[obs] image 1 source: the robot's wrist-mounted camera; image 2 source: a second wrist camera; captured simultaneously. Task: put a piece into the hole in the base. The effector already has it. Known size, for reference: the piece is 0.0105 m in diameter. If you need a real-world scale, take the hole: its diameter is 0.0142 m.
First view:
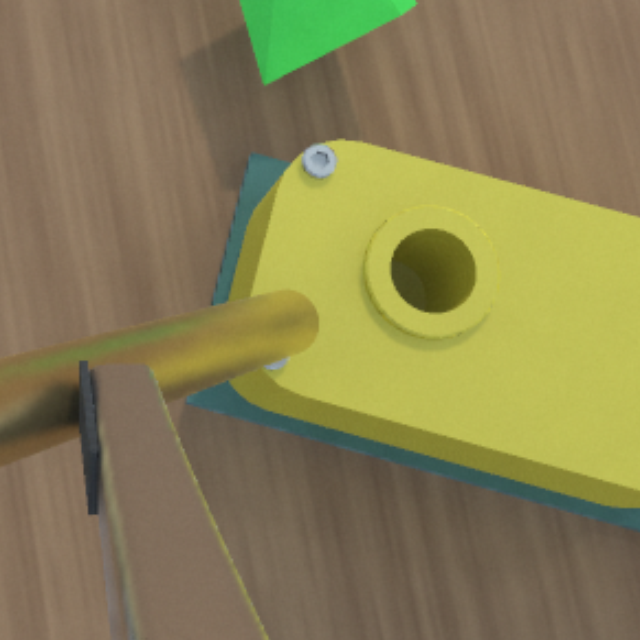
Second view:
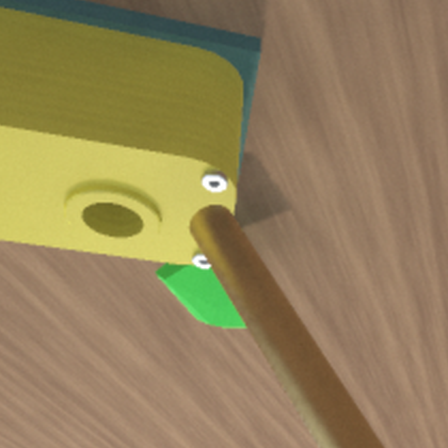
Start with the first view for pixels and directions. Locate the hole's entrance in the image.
(433, 270)

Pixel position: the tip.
(286, 322)

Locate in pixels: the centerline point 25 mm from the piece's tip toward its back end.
(235, 338)

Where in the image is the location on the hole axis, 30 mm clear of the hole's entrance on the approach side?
(491, 236)

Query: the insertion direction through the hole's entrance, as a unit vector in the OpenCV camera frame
[0.00, 0.20, 0.98]

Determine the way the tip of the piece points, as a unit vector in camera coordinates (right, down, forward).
[0.46, -0.03, 0.89]

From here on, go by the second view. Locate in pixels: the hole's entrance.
(112, 220)

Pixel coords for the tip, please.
(211, 223)

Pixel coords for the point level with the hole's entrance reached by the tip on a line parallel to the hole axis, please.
(213, 195)

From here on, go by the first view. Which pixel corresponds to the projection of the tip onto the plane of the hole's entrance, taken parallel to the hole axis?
(277, 328)

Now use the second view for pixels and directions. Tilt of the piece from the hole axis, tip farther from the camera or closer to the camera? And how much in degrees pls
21.5° farther

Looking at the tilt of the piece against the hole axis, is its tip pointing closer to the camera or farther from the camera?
Farther

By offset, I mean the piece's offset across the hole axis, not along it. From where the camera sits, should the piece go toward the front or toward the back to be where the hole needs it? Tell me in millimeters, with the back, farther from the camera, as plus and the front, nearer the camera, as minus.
+17 mm

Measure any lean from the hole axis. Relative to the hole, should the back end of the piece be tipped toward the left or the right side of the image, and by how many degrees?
Toward the left side, 22.5 degrees

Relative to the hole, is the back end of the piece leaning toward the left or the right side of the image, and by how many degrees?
Toward the right side, 22.5 degrees
